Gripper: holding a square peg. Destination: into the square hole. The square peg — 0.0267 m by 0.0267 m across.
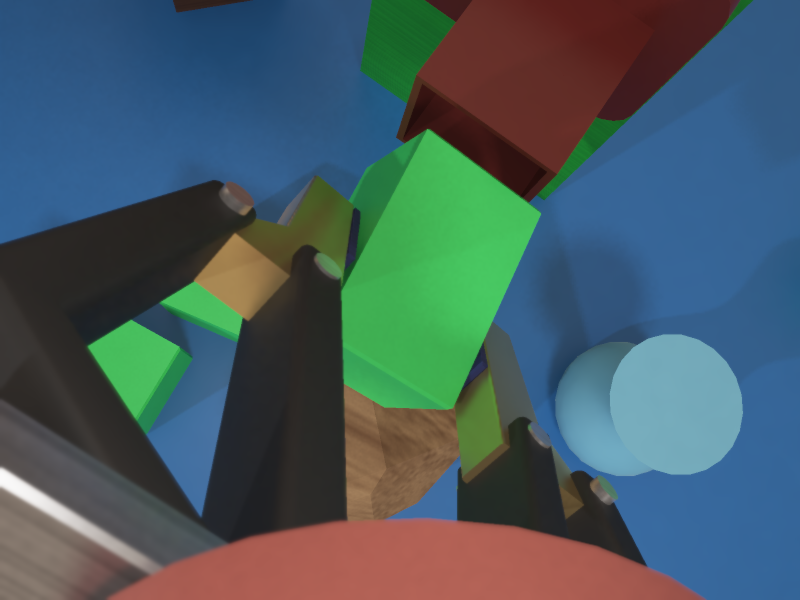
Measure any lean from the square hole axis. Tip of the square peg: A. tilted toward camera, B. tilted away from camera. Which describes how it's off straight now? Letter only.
B
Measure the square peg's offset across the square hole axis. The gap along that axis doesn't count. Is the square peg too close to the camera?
No.
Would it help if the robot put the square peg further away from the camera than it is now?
No
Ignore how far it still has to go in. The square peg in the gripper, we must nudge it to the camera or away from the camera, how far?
To the camera, 1.1 mm.
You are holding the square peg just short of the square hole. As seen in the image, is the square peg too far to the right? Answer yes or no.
Yes
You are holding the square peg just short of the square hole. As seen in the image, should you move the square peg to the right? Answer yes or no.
No
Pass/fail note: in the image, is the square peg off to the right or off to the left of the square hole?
Off to the right
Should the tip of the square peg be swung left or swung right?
It should be swung right.
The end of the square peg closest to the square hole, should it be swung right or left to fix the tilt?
It should be swung right.
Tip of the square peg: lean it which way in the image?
Right
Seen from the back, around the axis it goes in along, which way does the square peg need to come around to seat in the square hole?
Counterclockwise
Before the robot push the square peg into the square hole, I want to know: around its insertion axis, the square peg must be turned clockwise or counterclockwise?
Counterclockwise
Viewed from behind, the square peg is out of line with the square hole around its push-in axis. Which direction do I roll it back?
Counterclockwise
